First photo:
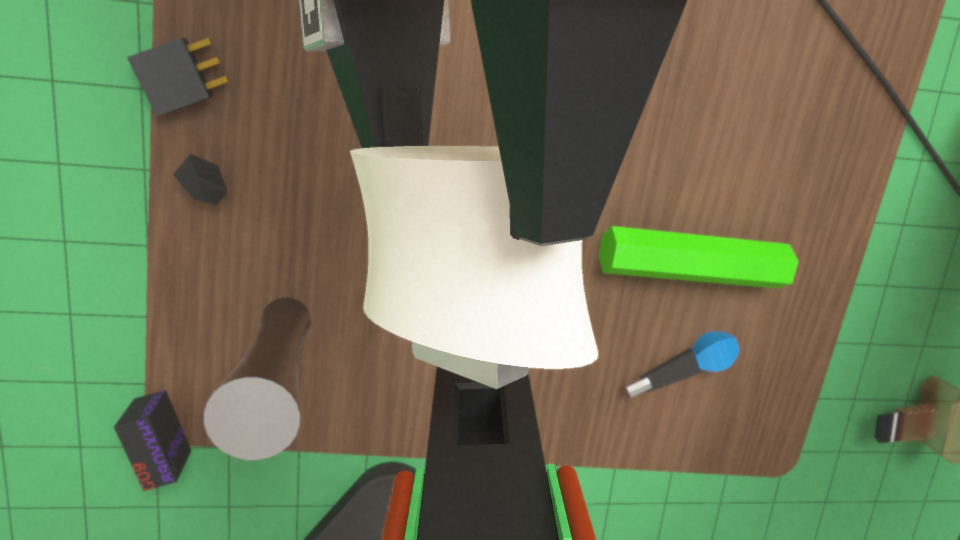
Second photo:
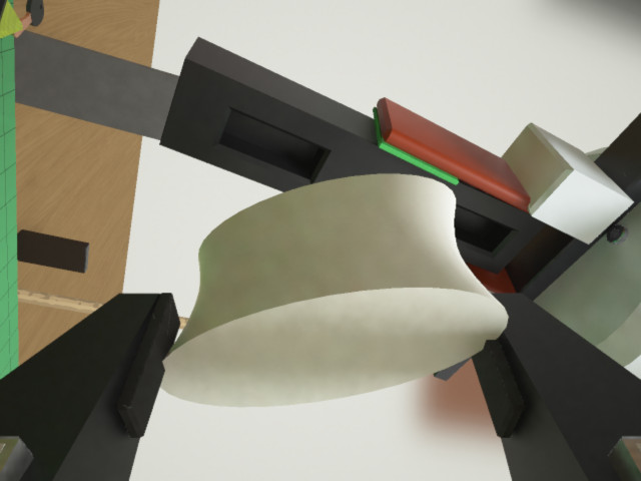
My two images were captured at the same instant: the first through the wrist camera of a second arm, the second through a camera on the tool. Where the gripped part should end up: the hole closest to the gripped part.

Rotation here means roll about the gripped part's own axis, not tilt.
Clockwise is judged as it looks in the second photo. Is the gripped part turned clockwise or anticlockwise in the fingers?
anticlockwise
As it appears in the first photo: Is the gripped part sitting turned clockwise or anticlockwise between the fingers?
anticlockwise
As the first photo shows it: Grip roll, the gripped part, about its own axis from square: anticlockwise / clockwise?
anticlockwise
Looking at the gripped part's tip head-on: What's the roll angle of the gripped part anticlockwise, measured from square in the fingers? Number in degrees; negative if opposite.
-18
